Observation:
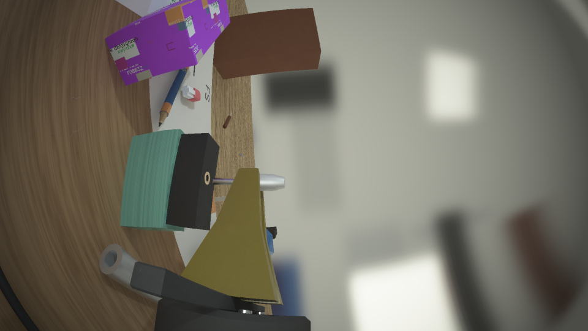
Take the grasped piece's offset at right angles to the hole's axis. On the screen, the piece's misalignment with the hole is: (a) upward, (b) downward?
(b) downward

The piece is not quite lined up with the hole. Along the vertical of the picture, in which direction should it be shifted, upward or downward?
Upward

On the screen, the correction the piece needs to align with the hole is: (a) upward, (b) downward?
(a) upward
